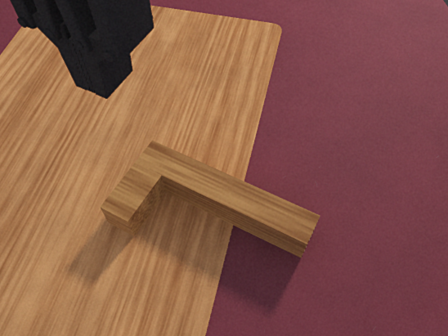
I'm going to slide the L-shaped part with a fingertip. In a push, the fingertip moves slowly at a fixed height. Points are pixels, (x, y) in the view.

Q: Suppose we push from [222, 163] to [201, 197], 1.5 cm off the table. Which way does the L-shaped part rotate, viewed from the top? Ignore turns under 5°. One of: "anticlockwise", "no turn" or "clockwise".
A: no turn
